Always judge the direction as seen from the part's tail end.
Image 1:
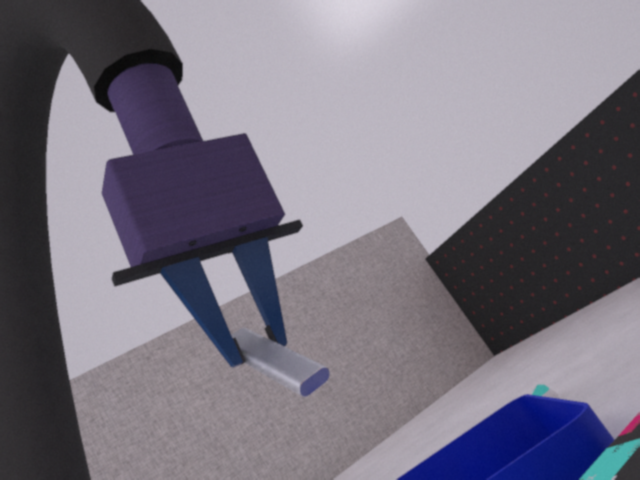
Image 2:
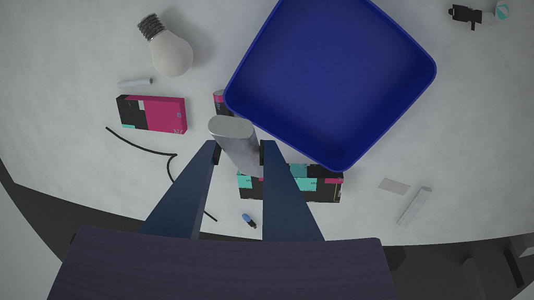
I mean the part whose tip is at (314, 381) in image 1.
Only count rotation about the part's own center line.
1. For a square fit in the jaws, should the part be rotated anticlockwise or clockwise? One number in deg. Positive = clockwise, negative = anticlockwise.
-12
